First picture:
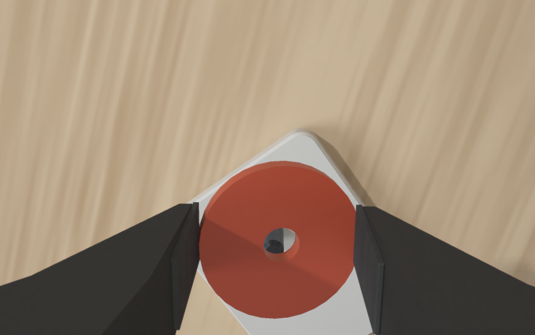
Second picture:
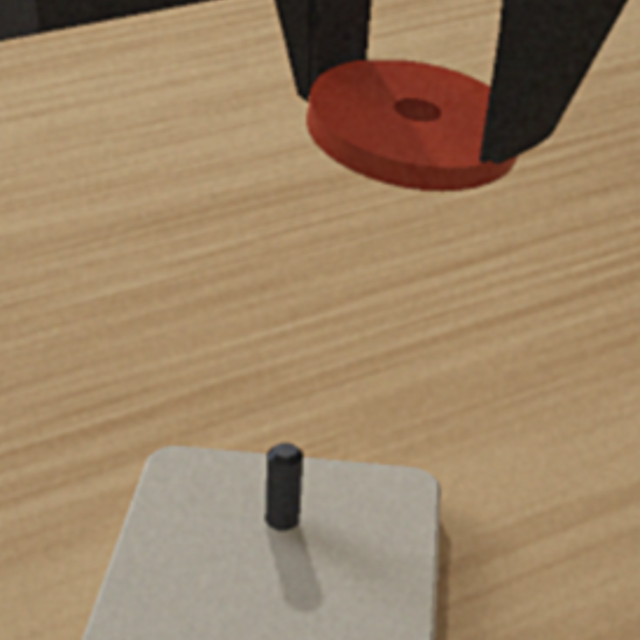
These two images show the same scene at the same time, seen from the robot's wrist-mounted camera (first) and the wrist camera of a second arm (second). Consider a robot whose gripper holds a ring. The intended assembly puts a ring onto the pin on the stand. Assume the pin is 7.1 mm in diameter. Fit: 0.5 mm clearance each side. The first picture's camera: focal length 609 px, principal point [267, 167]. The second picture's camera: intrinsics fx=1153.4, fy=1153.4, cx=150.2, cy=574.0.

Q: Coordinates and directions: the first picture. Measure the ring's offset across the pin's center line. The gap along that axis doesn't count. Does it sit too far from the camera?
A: No.
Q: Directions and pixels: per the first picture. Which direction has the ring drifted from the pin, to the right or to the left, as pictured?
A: It has drifted to the right.
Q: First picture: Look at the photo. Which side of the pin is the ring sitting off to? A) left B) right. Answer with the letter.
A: B
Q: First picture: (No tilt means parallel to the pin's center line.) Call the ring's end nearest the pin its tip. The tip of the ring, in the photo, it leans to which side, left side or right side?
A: left
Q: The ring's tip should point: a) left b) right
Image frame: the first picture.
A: b
